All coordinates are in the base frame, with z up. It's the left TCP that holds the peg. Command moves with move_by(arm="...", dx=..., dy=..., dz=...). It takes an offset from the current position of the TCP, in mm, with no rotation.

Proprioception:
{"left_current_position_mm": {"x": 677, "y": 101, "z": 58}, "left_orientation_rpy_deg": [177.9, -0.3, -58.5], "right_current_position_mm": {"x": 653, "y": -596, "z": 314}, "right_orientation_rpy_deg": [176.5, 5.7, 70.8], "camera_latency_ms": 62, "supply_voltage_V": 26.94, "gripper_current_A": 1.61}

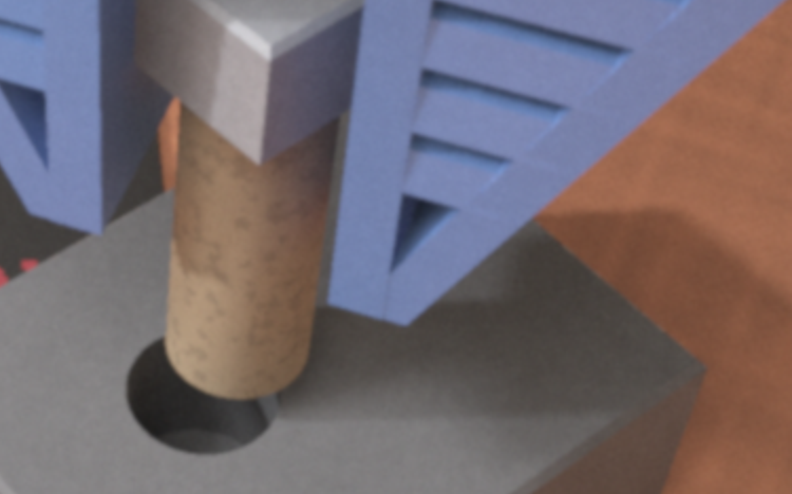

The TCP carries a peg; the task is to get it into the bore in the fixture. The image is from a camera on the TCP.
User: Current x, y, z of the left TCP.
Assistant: {"x": 677, "y": 101, "z": 58}
